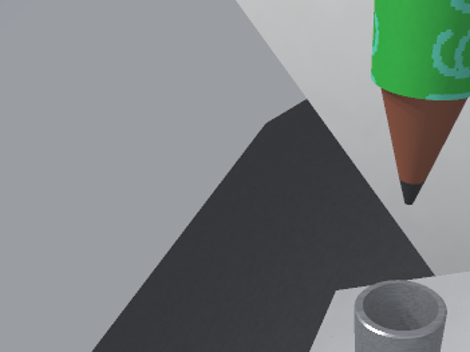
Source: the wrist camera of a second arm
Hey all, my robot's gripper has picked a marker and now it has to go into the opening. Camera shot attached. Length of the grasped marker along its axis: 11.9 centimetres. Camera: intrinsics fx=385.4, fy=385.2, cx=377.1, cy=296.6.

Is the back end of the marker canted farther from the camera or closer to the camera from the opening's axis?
closer

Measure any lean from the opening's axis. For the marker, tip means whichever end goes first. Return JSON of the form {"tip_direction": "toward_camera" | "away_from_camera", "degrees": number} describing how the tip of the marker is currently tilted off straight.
{"tip_direction": "away_from_camera", "degrees": 8.1}

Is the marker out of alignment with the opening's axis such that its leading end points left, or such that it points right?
left

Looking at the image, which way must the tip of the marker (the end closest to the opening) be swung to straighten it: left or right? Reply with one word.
right
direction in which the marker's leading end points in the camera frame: [-0.06, 0.70, 0.71]
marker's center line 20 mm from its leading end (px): (427, 65)

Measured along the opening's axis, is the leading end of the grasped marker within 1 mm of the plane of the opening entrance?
no
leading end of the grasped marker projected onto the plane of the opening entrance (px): (400, 305)
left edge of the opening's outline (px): (363, 302)
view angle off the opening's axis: 51.9°
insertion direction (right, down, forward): [-0.03, 0.80, 0.60]
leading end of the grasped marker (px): (408, 202)
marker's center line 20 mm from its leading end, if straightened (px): (420, 60)

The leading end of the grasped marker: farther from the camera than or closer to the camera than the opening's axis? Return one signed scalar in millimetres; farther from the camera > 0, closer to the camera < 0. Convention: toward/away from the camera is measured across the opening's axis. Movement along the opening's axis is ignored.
0
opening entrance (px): (400, 305)
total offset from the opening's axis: 0 mm
